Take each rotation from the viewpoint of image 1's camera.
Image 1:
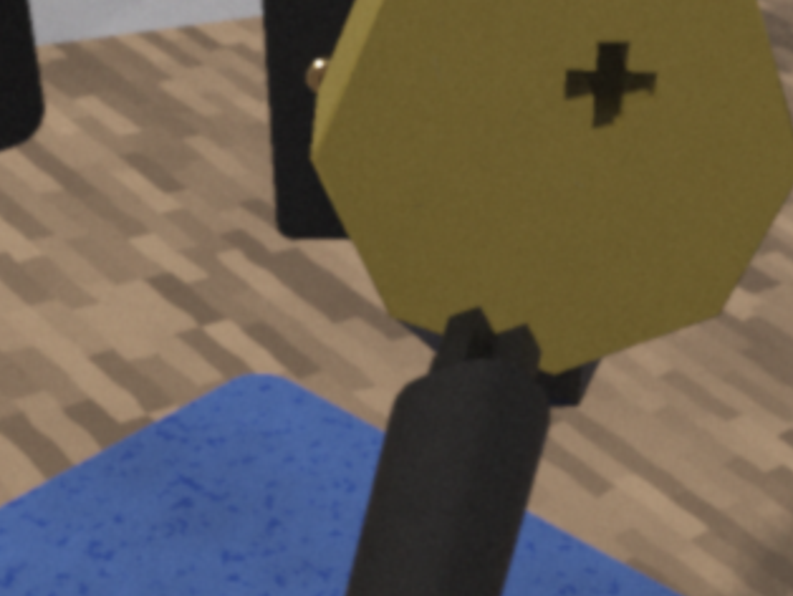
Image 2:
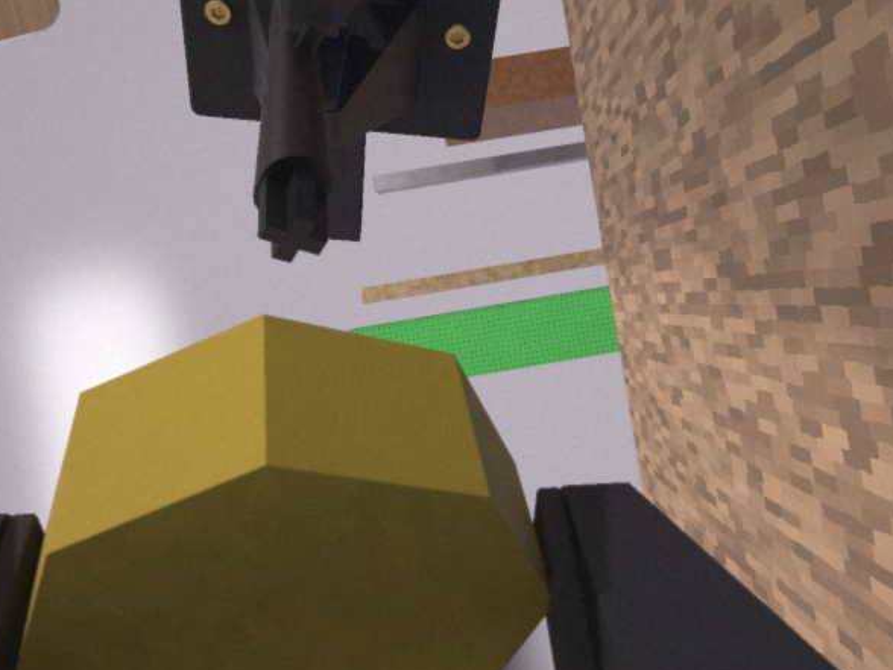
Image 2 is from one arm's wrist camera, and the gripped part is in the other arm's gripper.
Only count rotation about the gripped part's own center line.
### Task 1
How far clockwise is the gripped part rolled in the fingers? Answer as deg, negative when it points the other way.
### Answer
-23

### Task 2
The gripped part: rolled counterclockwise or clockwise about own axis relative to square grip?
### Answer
Counterclockwise

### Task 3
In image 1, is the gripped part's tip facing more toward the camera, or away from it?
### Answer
Away
